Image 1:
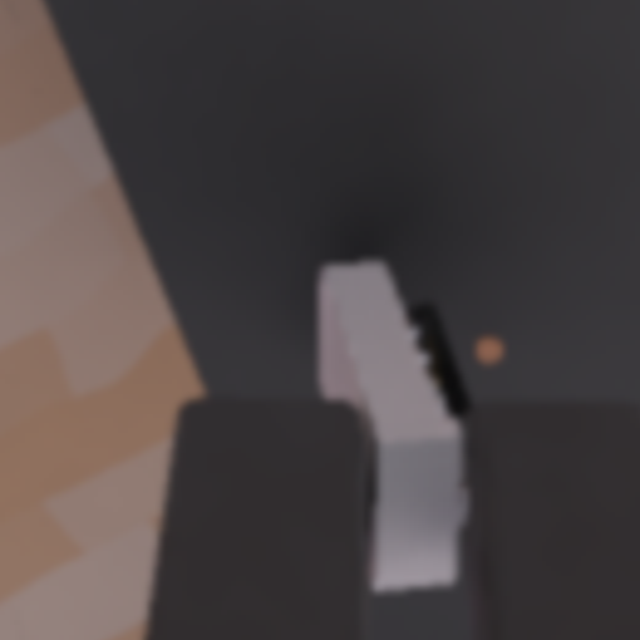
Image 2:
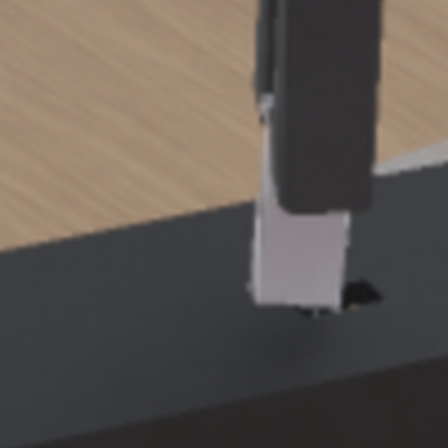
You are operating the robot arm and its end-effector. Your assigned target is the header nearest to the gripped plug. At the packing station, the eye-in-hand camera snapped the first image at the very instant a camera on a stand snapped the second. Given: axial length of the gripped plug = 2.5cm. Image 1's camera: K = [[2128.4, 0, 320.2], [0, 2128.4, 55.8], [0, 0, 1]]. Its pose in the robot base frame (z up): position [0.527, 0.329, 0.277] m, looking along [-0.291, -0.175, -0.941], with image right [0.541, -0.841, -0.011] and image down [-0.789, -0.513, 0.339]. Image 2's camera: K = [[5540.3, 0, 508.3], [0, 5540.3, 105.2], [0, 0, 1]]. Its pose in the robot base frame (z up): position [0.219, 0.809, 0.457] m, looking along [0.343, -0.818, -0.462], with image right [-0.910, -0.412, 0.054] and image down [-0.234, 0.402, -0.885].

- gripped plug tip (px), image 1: (351, 321)
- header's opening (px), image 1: (423, 368)
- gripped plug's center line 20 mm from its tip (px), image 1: (403, 473)
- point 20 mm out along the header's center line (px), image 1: (432, 502)
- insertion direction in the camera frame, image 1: [0.01, -0.34, 0.94]
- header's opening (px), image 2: (335, 298)
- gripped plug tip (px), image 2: (294, 299)
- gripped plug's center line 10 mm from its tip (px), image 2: (302, 220)
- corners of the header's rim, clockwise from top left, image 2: (284, 296), (365, 279), (385, 300), (304, 317)
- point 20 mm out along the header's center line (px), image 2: (341, 152)
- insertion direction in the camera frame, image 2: [-0.05, 0.89, 0.46]
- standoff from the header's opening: 3.3 mm
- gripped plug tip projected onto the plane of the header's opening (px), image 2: (293, 323)
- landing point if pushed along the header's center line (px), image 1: (351, 302)
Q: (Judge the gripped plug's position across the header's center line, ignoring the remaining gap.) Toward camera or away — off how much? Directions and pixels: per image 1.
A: 6.0 mm toward the camera.
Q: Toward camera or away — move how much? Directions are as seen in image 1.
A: 6.0 mm away from the camera.
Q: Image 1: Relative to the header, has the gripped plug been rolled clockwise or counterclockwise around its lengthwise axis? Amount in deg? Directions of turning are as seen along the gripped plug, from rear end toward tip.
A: clockwise, 20°
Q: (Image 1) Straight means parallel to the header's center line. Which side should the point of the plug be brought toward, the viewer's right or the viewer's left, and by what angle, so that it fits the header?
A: The viewer's right, 10°
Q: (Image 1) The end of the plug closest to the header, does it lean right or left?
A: It leans left.
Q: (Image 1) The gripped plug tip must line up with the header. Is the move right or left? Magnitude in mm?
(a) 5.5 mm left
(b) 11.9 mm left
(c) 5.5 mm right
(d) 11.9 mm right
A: c
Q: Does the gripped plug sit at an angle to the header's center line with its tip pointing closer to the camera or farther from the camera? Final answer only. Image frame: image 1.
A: closer
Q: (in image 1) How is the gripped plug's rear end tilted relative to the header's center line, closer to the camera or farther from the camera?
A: farther
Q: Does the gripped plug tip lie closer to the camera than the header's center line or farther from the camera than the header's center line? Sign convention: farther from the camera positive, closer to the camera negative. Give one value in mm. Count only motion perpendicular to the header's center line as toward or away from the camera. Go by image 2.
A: -6.5
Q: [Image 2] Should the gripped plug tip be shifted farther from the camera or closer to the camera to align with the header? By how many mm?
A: farther, 6.5 mm
